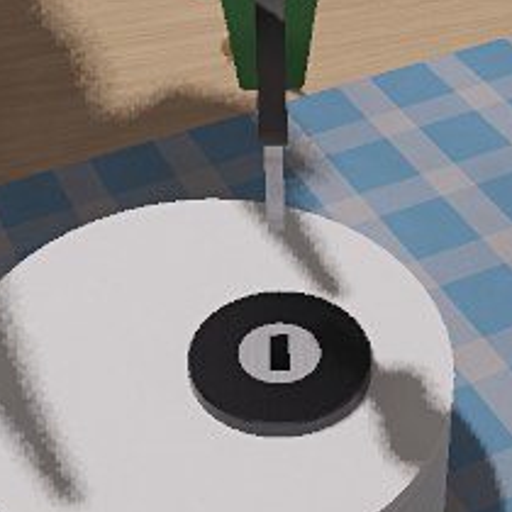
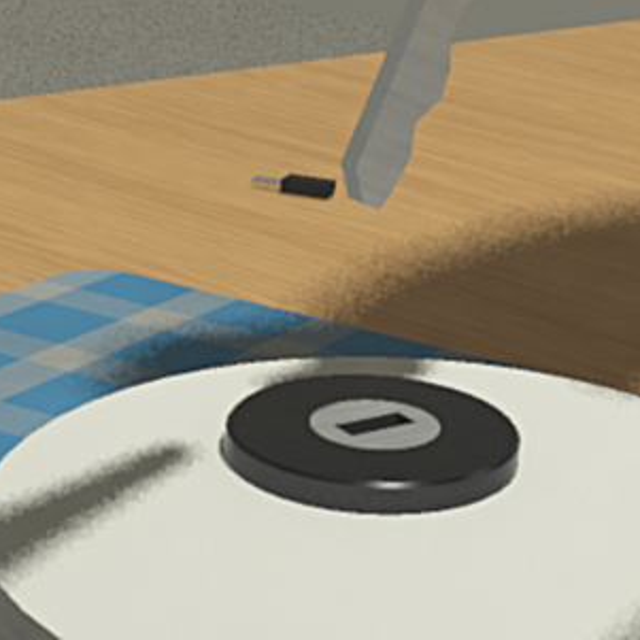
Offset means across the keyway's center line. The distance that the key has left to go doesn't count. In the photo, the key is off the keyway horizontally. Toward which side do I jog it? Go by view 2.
The right side

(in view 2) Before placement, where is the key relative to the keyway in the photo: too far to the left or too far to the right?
It's too far to the left.

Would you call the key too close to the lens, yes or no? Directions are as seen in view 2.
Yes

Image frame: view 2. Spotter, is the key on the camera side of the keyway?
Yes

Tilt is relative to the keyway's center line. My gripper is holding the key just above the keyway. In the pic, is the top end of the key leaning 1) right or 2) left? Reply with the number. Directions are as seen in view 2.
1

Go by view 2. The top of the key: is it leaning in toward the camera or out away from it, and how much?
Out away from the camera, 13.8 degrees
